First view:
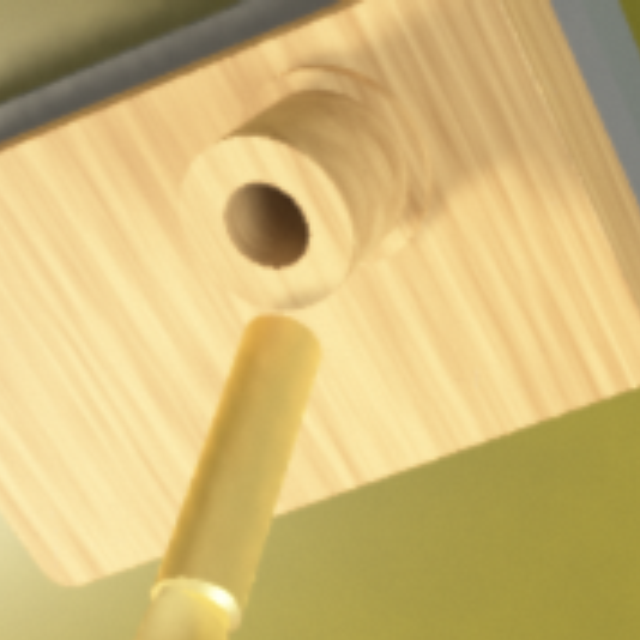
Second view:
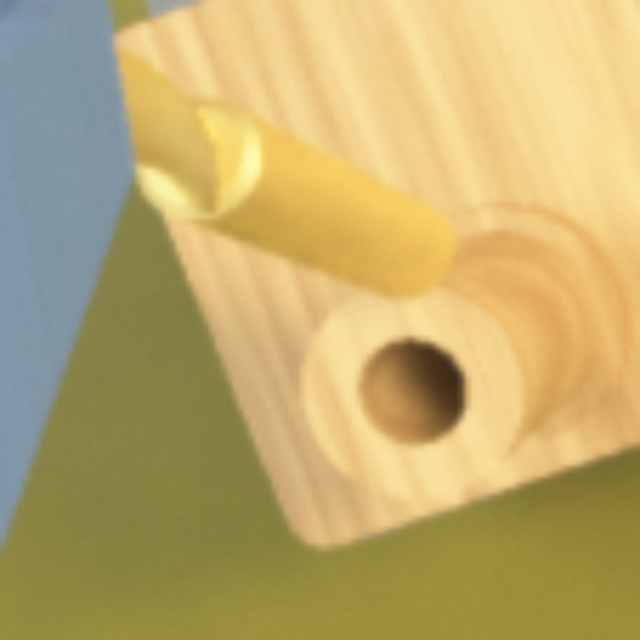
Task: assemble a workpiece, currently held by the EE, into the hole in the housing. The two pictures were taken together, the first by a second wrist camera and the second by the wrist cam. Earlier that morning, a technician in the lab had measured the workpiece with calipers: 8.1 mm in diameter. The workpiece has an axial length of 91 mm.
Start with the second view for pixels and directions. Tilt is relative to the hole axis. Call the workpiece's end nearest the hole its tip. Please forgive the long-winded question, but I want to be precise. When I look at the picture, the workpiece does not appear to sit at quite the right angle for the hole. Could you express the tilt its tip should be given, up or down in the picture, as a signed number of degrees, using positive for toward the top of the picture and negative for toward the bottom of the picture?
+19°
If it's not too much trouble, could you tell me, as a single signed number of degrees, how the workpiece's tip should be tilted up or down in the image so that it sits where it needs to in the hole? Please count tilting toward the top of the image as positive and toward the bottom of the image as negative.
+19°
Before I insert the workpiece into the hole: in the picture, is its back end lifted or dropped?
Lifted
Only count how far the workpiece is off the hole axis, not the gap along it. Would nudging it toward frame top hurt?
Yes
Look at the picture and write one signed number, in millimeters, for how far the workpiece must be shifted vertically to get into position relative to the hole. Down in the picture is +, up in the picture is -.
+11.7 mm
